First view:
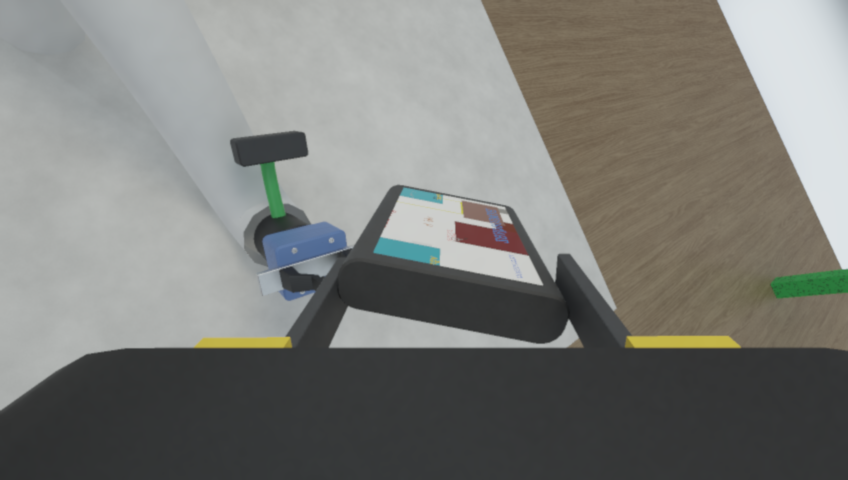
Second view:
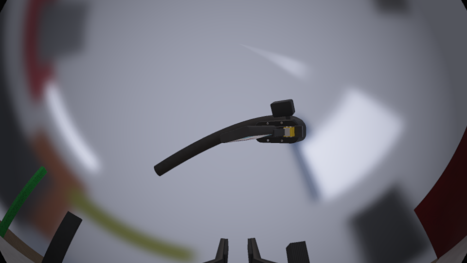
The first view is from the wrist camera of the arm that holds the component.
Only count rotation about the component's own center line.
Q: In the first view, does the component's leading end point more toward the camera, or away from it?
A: away
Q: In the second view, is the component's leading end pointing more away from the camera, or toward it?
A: toward
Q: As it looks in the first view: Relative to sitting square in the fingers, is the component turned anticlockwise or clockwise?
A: clockwise
